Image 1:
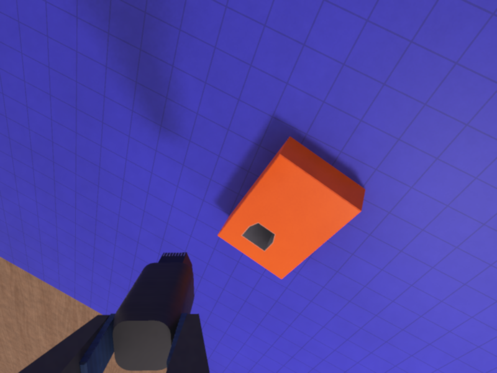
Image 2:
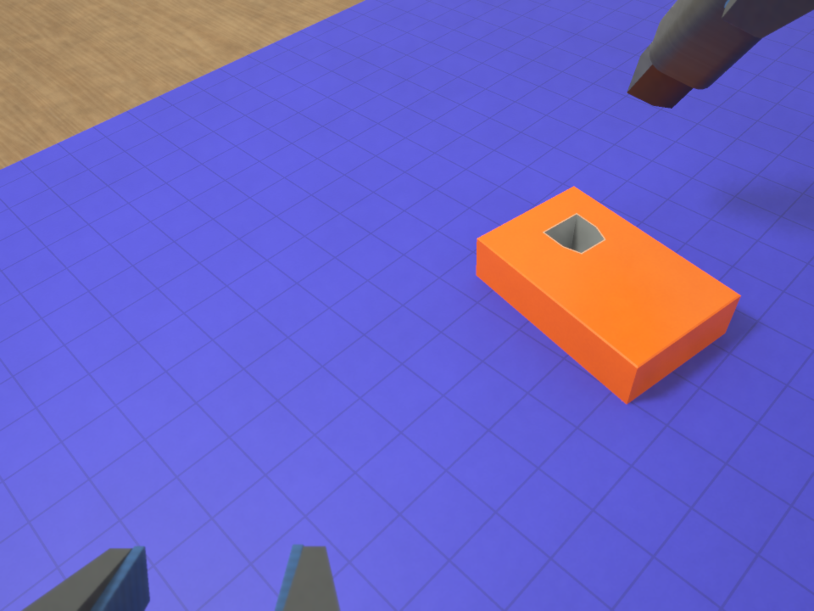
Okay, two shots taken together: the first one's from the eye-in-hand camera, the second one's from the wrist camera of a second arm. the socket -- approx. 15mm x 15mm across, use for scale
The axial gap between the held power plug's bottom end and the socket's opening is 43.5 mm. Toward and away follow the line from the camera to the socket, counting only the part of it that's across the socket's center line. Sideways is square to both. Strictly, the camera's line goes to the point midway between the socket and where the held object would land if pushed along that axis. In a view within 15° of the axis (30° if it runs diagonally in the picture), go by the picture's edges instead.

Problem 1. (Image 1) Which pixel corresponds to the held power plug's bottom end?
(176, 267)
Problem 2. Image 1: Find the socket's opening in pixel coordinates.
(259, 236)
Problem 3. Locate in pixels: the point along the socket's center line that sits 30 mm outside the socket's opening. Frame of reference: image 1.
(239, 277)
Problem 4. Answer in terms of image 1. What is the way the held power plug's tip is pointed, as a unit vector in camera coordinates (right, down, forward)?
[-0.01, -0.21, 0.98]
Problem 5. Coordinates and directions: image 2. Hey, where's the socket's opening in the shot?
(576, 234)
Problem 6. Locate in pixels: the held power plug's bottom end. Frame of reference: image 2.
(654, 85)
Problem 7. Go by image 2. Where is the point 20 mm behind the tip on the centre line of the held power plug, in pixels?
(692, 45)
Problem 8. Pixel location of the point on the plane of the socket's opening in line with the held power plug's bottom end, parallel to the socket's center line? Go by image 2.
(629, 198)
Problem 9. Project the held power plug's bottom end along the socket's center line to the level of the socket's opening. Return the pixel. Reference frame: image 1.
(216, 209)
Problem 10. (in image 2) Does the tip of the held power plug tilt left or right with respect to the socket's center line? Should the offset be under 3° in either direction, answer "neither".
Left
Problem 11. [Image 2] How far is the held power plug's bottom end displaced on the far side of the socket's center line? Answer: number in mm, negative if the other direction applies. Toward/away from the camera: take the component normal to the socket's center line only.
+23.0
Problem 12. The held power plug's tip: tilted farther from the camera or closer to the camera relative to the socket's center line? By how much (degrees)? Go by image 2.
24° farther
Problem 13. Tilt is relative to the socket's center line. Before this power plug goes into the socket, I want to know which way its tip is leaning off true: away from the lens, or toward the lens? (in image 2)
Away from the lens
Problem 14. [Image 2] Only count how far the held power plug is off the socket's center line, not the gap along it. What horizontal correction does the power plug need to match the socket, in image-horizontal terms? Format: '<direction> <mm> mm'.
left 15.1 mm
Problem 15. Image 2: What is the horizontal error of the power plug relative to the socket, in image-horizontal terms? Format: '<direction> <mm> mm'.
right 15.1 mm
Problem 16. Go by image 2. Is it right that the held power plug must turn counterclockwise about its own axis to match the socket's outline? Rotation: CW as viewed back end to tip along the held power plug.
No
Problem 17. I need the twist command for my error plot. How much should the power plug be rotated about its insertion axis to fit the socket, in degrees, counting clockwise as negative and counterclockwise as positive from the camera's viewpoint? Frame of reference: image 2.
-33°
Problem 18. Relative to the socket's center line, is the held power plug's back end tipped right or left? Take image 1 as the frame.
Right
